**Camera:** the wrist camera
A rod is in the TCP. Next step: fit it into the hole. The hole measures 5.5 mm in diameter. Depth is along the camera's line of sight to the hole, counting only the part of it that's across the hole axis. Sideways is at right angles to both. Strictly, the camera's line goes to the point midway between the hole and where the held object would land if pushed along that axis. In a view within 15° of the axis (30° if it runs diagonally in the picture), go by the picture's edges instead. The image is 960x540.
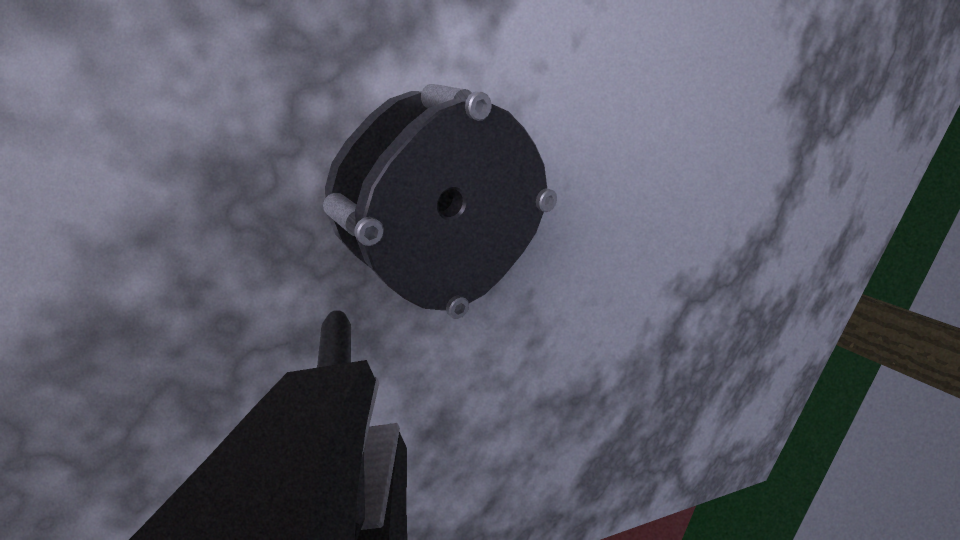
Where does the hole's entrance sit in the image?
(451, 203)
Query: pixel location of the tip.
(336, 318)
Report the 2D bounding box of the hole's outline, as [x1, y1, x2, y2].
[439, 189, 464, 217]
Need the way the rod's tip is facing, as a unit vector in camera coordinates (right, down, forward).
[-0.21, -0.46, 0.86]
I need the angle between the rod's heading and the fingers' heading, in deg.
14°
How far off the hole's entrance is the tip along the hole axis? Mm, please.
1.8 mm
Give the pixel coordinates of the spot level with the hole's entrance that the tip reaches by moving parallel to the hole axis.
(333, 314)
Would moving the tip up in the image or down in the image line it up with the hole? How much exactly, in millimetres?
Up, 29.3 mm
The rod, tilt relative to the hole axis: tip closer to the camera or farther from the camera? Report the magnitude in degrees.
Farther, 12°
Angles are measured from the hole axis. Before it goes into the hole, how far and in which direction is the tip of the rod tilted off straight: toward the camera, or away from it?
12° away from the camera
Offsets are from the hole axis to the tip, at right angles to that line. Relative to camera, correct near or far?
Far
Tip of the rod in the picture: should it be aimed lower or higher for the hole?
lower
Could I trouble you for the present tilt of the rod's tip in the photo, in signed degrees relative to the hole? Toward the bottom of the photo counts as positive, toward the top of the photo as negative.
-17°
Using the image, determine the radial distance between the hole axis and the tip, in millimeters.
29.7 mm
